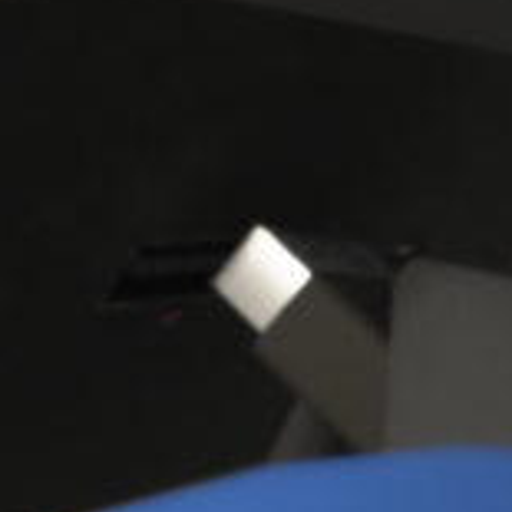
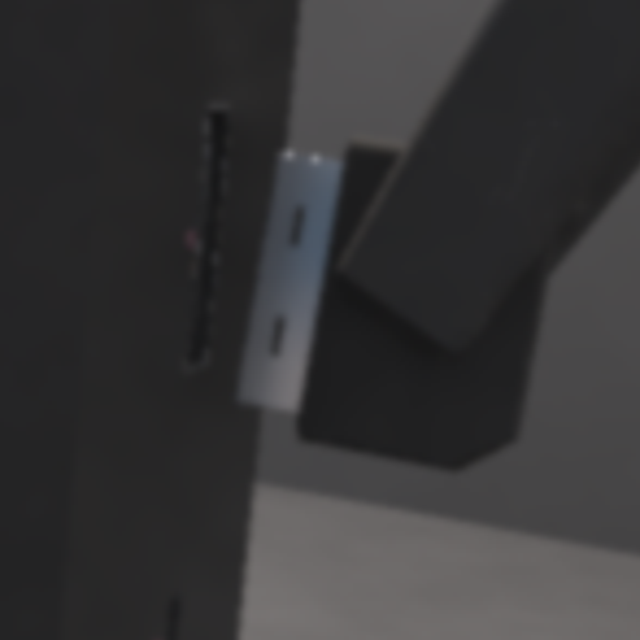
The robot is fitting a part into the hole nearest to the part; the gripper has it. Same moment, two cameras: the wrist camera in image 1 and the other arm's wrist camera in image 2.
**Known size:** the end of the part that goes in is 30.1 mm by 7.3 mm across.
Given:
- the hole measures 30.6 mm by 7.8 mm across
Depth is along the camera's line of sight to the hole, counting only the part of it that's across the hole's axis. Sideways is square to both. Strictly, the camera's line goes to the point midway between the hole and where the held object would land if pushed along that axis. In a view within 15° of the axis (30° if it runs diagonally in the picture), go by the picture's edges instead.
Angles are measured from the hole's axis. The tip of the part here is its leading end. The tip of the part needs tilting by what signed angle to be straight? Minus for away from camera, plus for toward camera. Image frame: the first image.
-2°

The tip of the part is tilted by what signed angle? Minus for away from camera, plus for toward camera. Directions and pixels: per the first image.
+2°

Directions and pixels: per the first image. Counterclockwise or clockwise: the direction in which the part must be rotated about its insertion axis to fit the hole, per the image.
counterclockwise

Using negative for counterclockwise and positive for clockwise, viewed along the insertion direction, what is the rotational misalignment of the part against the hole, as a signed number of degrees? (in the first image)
+8°

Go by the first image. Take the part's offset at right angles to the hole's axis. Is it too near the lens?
No

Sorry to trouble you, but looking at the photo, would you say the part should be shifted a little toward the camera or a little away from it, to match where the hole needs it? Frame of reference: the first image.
toward

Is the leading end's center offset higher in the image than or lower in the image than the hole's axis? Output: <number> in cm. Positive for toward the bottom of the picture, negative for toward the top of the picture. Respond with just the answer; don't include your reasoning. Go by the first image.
-0.71

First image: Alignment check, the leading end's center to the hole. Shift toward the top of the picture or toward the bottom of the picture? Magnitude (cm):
Down, 0.71 cm
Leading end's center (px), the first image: (292, 261)
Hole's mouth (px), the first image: (204, 268)
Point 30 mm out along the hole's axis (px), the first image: (399, 466)
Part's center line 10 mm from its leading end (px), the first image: (358, 323)
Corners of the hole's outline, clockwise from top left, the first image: (140, 244), (296, 237), (258, 289), (98, 304)
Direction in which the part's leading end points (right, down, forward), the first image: [-0.71, -0.62, 0.34]
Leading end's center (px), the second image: (264, 278)
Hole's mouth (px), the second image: (208, 237)
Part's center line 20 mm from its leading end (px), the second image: (426, 306)
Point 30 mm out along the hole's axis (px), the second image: (458, 268)
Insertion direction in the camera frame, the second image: [-0.95, -0.17, 0.28]
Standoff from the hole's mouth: 0.58 cm
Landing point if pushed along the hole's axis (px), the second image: (218, 272)
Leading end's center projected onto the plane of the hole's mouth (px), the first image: (256, 226)

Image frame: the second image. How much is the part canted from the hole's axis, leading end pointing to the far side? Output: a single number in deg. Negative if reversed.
0

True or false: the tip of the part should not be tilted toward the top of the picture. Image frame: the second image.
True
